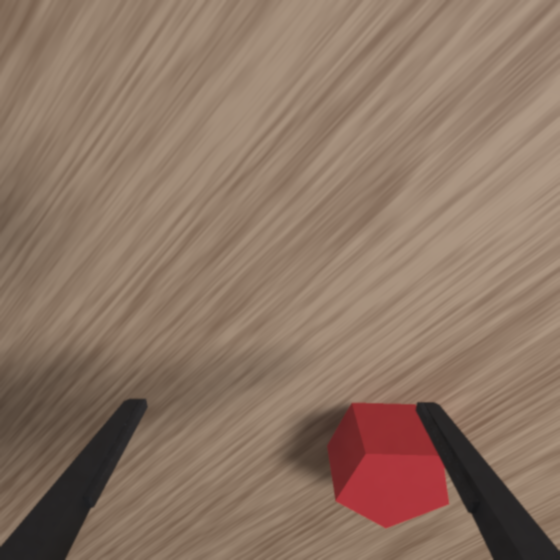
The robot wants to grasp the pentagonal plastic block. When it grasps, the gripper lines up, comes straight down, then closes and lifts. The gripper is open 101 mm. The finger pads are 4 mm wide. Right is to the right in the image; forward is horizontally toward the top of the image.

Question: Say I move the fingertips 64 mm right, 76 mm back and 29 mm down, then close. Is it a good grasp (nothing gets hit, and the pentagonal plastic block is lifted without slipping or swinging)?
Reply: Yes
